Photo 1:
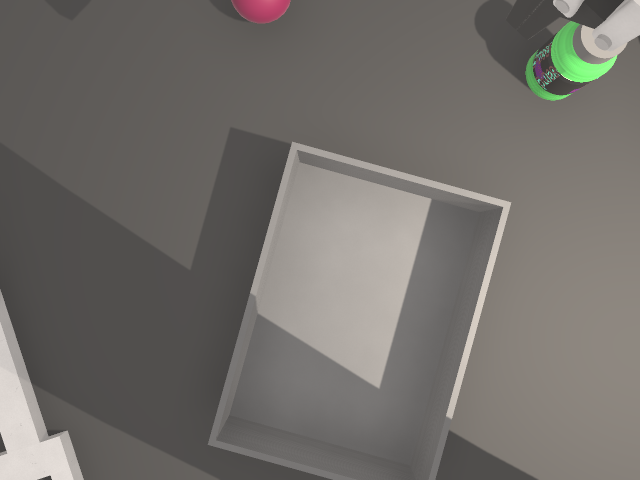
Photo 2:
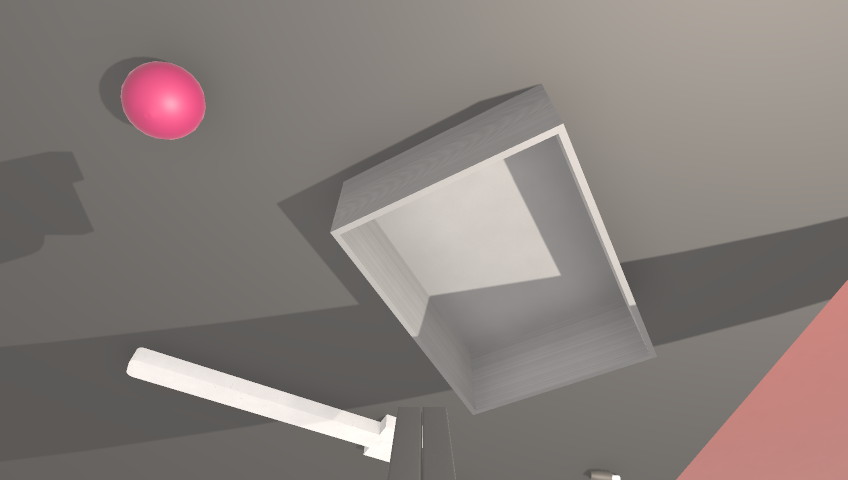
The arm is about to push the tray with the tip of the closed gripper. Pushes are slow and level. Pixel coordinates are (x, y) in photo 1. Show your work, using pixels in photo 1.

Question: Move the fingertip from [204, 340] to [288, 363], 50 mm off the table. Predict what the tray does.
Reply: Center of mass: [356, 316]
Looking along the push, its line passes 37 mm right of the center of mass.
Pushing on the right turns it counterclockwise.
Answer: It slides, and turns counterclockwise by about 15° (seen from above).
